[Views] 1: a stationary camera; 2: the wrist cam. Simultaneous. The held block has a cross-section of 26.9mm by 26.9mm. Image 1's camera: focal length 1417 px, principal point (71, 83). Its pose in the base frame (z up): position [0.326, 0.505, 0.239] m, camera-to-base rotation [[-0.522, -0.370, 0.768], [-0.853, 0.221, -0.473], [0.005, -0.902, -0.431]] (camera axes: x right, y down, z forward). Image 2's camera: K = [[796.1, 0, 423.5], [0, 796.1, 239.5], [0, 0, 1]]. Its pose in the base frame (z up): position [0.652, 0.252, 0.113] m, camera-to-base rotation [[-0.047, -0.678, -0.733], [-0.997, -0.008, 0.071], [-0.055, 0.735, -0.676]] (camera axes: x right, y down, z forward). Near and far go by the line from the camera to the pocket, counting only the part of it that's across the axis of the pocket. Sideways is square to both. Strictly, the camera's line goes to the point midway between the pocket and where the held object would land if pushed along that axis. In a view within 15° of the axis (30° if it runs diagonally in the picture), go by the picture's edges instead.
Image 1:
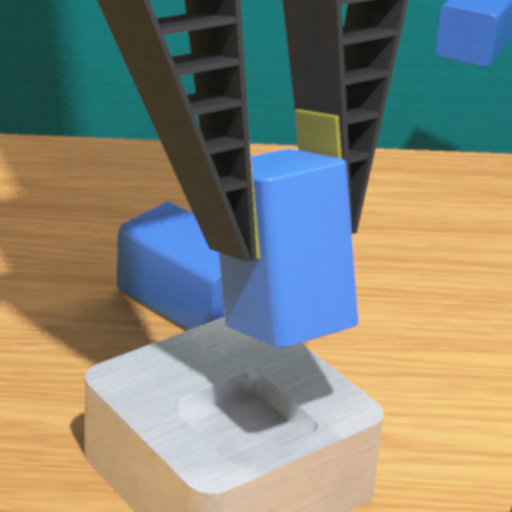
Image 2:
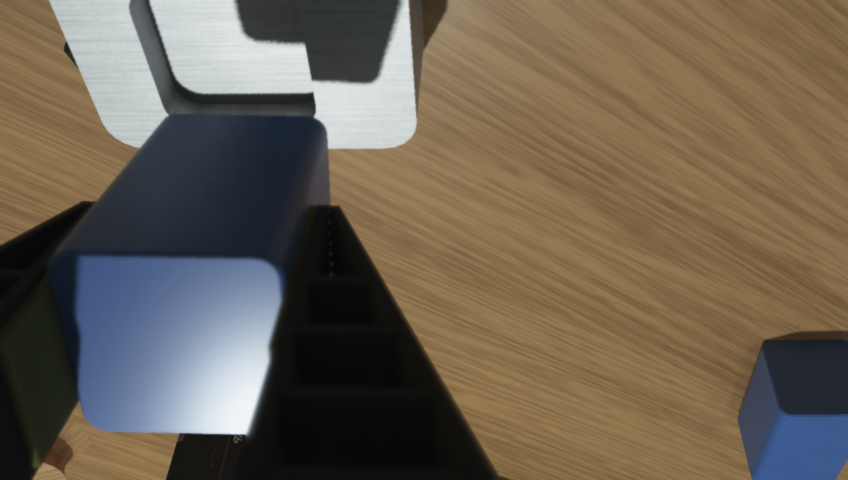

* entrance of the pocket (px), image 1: (244, 415)
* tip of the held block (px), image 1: (291, 325)
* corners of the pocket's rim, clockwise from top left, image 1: (166, 403), (254, 368), (325, 428), (234, 468)
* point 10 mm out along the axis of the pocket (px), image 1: (246, 386)
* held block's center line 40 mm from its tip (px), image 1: (278, 179)
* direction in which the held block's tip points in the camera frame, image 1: [0.11, 0.98, 0.14]
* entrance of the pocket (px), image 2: (227, 62)
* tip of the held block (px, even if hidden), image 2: (250, 190)
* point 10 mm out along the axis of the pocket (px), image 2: (214, 94)
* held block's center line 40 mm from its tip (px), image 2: (186, 330)
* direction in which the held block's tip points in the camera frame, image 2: [0.01, -0.49, 0.87]
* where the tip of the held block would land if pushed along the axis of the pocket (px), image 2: (281, 83)
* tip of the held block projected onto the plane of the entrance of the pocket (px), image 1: (283, 414)
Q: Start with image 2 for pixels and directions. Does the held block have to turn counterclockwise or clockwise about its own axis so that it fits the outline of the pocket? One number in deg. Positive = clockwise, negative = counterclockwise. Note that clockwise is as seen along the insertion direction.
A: -3
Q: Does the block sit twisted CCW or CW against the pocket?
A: It sits twisted 3° CW.
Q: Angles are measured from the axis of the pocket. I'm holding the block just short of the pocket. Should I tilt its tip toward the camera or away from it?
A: Toward the camera.
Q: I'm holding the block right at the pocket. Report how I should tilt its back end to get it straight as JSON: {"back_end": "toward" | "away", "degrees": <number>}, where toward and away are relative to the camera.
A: {"back_end": "away", "degrees": 18}
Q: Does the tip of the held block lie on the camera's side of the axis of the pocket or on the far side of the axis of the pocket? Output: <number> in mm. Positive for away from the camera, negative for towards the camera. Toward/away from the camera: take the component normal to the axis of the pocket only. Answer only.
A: 0
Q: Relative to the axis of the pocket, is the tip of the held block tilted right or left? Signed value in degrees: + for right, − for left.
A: 5
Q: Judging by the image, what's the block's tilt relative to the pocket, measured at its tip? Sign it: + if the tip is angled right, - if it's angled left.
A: 5°
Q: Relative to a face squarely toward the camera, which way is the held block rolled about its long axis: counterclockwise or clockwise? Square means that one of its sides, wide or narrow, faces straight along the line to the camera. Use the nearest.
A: counterclockwise
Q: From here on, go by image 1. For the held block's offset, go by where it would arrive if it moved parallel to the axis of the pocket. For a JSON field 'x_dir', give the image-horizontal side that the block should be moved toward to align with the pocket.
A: left
